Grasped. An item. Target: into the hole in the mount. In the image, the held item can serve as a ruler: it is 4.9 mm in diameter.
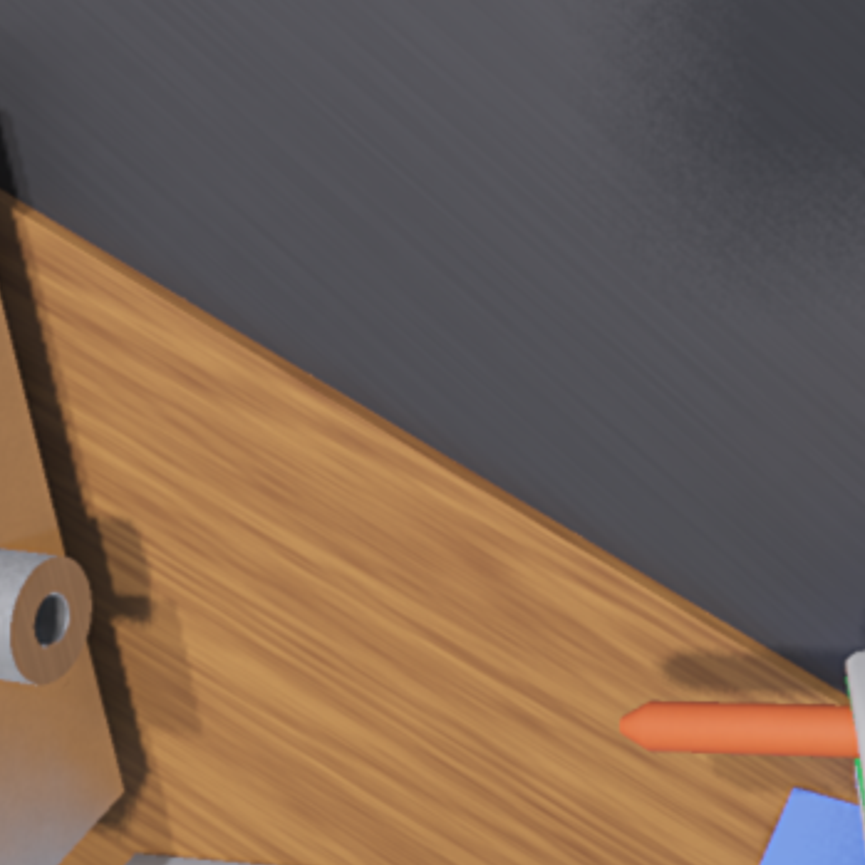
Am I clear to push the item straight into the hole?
Not yet. Tilt the item's back end 6.0° down in the image, pivoting on its tip. Move the item 3 mm up in the image and 5 mm toward the camera. Then push it straight in.
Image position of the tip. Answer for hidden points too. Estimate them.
(622, 725)
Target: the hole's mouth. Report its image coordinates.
(51, 620)
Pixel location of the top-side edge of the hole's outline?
(56, 594)
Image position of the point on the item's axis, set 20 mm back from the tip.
(820, 730)
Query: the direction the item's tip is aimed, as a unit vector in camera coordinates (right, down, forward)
[-0.94, 0.05, 0.33]
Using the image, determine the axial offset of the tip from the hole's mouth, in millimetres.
65 mm
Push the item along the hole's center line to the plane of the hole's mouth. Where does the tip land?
(75, 647)
